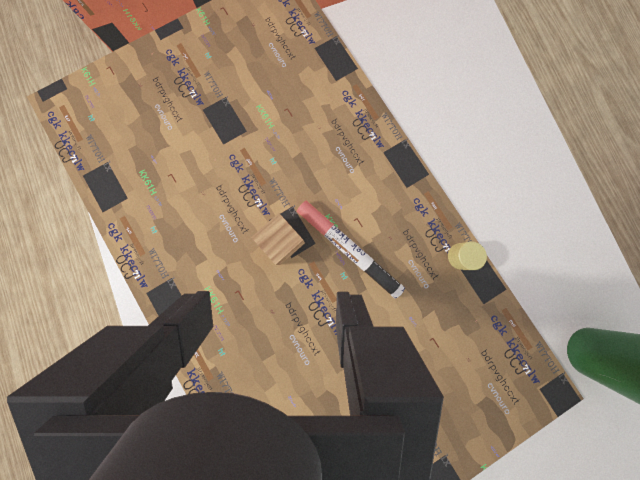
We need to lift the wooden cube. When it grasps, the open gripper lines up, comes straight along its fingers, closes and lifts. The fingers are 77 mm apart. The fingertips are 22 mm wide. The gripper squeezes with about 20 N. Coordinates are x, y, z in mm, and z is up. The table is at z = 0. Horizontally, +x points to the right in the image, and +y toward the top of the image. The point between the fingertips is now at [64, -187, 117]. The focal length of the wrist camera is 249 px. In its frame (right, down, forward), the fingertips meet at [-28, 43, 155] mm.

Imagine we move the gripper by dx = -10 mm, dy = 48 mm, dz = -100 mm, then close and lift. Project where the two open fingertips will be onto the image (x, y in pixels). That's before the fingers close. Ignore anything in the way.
[244, 245] and [319, 245]

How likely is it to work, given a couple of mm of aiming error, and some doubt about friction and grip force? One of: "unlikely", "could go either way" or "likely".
likely

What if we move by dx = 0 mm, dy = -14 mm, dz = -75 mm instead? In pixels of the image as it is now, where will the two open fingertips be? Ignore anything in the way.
[246, 310] and [330, 310]

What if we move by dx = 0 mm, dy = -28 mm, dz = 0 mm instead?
[210, 356] and [336, 357]

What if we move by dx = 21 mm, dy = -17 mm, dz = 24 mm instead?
[231, 351] and [379, 351]

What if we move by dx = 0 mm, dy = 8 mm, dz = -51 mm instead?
[238, 288] and [331, 289]
